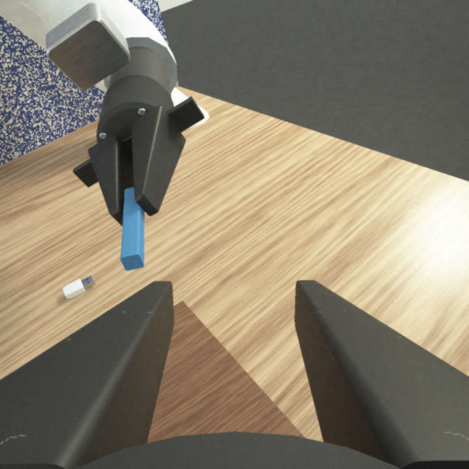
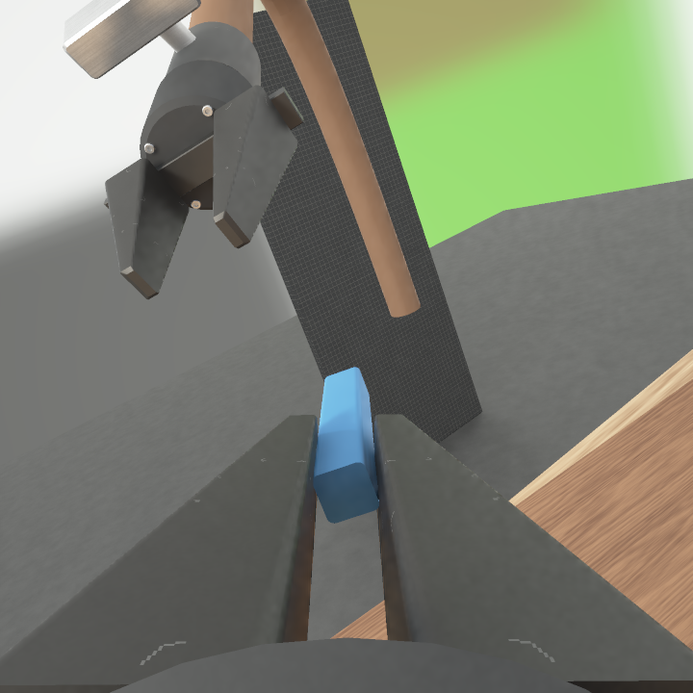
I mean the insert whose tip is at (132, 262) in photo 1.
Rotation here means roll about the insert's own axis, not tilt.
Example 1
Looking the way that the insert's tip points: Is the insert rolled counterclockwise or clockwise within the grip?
counterclockwise
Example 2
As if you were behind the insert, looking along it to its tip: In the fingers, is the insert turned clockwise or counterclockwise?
counterclockwise
